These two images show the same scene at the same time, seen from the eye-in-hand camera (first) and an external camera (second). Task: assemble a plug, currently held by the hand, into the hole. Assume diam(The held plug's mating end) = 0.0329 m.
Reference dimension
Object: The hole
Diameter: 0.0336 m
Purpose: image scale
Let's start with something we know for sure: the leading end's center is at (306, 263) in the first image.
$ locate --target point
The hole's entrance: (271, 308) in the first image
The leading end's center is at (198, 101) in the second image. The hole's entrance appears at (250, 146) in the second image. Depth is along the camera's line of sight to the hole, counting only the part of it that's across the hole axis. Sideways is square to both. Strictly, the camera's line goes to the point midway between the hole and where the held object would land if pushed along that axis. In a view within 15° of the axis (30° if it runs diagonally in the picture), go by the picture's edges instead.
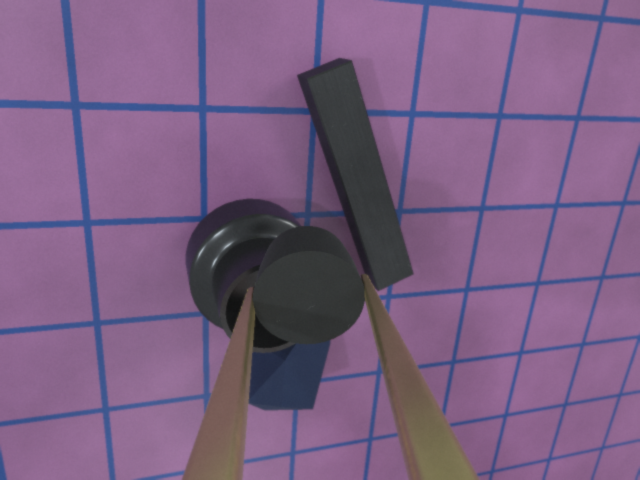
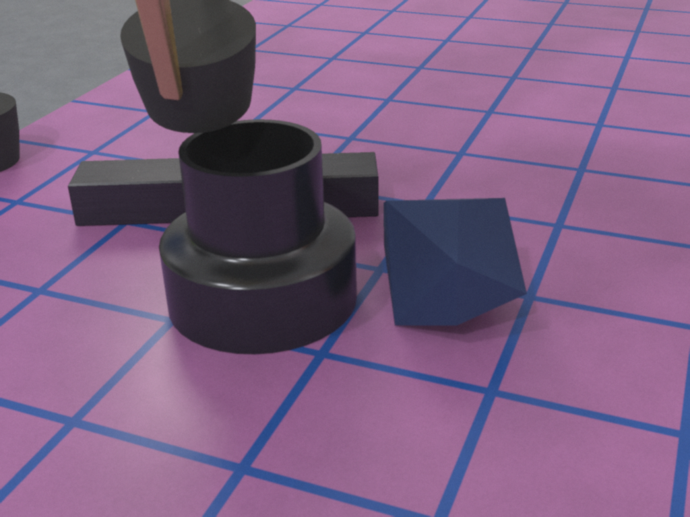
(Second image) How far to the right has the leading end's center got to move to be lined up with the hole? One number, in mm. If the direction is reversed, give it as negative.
12.5
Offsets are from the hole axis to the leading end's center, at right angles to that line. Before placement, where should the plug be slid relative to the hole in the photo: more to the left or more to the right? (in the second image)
It should be slid more to the right.
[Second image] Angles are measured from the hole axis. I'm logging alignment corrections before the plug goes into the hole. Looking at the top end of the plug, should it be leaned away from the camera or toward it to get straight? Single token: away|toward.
away
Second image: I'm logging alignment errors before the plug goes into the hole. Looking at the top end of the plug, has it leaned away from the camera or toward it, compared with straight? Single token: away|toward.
toward
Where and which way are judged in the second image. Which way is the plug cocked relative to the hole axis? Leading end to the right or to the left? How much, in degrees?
1.1° right
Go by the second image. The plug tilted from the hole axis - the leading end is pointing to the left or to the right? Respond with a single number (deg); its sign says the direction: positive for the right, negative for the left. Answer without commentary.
1.1
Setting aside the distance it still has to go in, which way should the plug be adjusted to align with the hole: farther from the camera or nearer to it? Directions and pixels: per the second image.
Nearer
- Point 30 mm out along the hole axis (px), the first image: (292, 354)
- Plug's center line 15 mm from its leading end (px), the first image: (308, 286)
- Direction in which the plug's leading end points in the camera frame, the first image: [-0.06, -0.47, 0.88]
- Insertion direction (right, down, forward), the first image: [-0.30, -0.37, 0.88]
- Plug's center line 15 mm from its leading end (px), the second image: (192, 54)
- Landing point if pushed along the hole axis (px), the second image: (201, 122)
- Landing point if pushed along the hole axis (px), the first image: (301, 255)
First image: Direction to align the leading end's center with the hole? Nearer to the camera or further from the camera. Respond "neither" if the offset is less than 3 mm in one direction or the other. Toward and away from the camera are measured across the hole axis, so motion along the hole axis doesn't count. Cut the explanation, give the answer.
Further
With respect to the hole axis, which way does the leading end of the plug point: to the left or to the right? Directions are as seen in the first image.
Right
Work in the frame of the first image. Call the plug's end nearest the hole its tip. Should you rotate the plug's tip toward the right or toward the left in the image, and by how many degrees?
Toward the left, 14.8°
